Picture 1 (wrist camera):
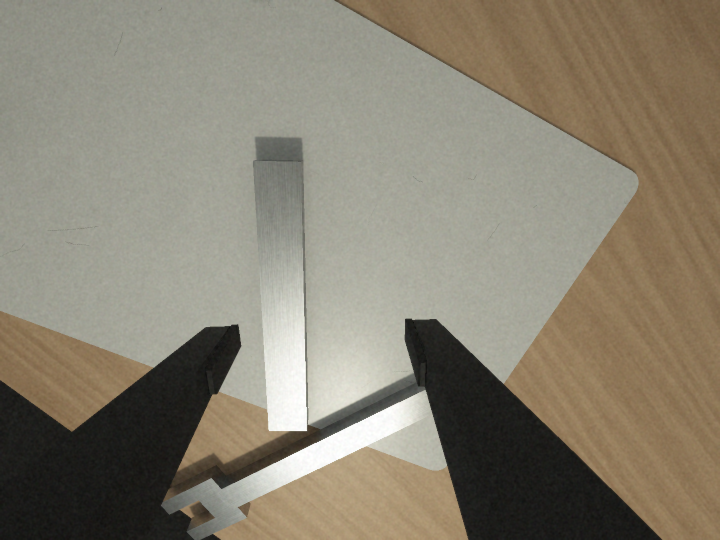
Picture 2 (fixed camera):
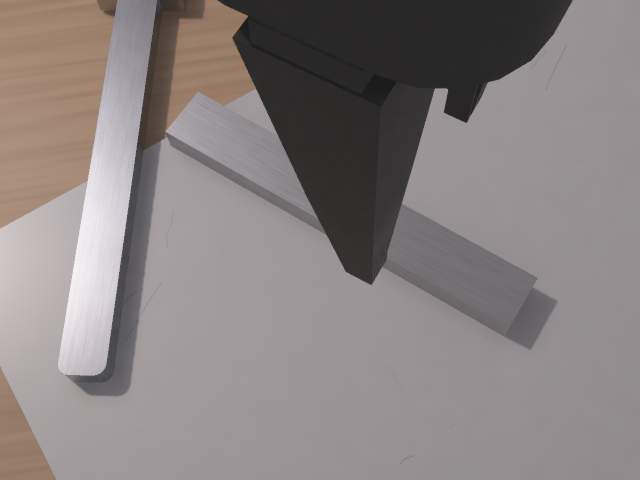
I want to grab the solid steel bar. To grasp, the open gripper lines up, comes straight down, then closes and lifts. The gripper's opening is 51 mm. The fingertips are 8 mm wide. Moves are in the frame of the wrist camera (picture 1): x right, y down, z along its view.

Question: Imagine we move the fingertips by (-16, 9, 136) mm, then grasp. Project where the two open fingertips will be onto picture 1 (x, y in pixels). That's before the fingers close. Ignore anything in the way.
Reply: (278, 314) and (356, 311)

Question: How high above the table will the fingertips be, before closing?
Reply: -2 mm

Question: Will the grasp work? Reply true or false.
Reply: false

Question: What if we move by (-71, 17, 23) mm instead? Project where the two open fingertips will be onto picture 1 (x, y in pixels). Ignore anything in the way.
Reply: (64, 369) and (205, 364)
